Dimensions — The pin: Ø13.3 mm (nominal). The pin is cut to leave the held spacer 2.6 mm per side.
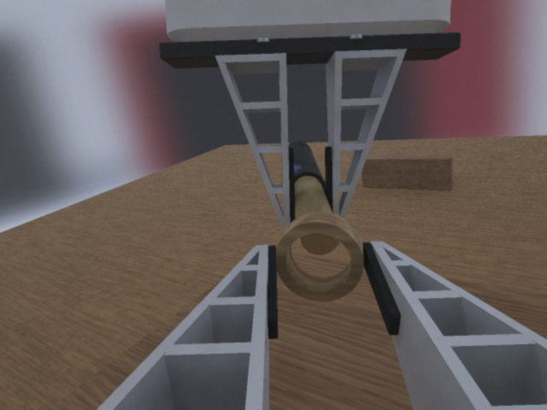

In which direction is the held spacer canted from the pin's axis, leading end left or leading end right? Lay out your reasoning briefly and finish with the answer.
Leading end at x=321, y=250
10 mm back along its center line: x=317, y=265
If it were straight, that would be at x=325, y=265
The difference has a component of 7.1 px left
At about 3.57 px/mm, that's 7.1 / 3.57 = 2.0 mm
Its back end leans asin(2.0 / 10) = 12° that way, so its leading end points right
Final answer: Right
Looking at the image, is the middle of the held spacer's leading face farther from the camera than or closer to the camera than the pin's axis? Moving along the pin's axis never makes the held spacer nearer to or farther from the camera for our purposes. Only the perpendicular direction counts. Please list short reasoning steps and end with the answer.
Leading end at x=321, y=250, pin at x=320, y=237
Gap along the axis ≈ 11.4 mm
Pushed straight on, it lands at x=317, y=235
Its miss has a component of 2.7 px closer to the camera
Scale that way ≈ 2.76 px/mm
Offset = 2.7 / 2.76 = 1.0 mm
Final answer: Closer
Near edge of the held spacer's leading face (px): x=311, y=212
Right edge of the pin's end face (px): x=339, y=232
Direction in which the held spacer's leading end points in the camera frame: [0.20, -0.32, 0.93]
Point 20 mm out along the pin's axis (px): x=328, y=265
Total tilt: 12°
